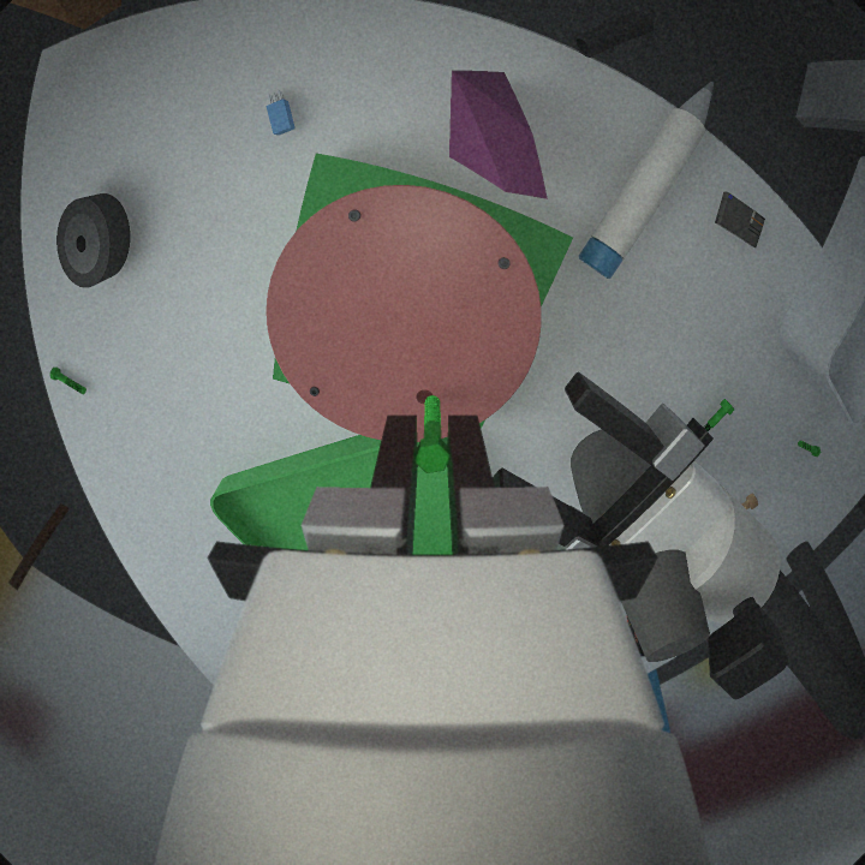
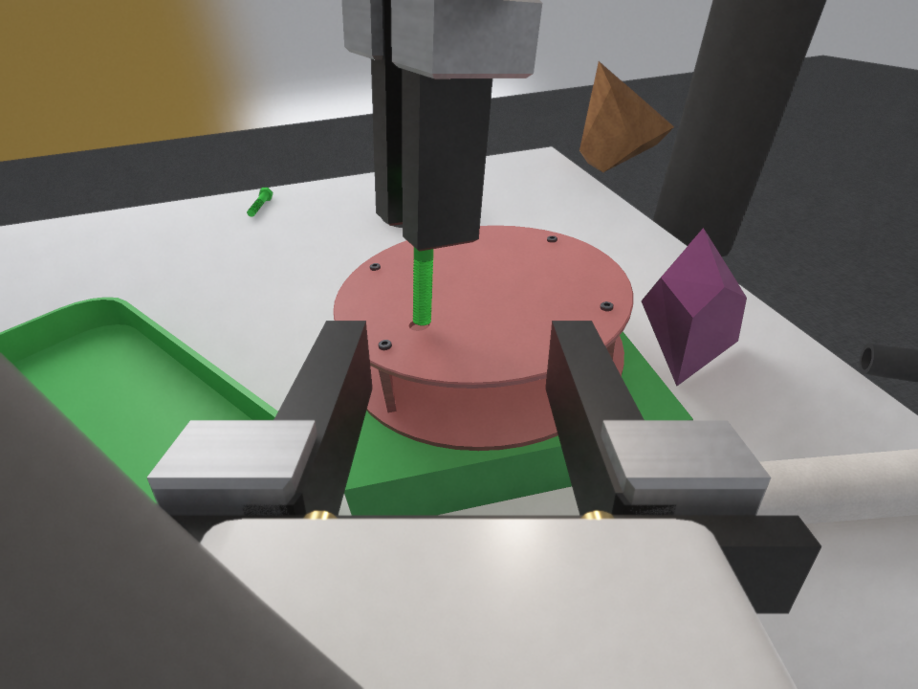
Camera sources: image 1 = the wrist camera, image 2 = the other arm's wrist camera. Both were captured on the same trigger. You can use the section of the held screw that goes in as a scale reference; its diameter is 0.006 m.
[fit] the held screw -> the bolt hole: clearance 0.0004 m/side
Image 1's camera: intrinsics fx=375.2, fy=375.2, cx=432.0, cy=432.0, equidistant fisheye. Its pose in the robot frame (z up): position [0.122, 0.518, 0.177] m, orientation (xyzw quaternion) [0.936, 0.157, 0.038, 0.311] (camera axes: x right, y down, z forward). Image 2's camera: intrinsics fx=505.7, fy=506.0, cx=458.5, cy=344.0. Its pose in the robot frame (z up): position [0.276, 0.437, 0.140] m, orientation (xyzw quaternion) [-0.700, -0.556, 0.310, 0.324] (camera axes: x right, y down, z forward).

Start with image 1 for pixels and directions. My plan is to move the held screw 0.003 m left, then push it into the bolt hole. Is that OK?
Not yet. Tilt the held screw's tail end 8° away from the camera, pivoting on its tip. Then make that move, and slide it straight in.
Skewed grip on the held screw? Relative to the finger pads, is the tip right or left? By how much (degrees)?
0°
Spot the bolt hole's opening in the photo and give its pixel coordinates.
[424, 397]
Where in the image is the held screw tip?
[432, 402]
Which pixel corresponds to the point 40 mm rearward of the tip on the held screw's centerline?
[432, 456]
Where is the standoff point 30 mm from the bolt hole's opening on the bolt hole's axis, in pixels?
[420, 443]
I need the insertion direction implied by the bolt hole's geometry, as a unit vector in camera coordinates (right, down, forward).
[0.03, -0.60, 0.80]
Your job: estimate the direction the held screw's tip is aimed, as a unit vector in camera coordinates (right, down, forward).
[0.00, -0.48, 0.88]
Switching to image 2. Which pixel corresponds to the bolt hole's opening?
[419, 324]
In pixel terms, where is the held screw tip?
[422, 321]
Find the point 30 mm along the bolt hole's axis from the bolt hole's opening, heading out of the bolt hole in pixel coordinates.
[406, 239]
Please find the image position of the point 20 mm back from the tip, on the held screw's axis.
[423, 262]
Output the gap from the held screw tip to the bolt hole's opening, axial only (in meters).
0.003 m
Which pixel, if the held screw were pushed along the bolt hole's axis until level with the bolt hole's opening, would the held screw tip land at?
[423, 329]
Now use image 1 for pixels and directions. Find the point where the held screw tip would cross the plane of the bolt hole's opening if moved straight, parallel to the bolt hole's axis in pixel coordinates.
[432, 397]
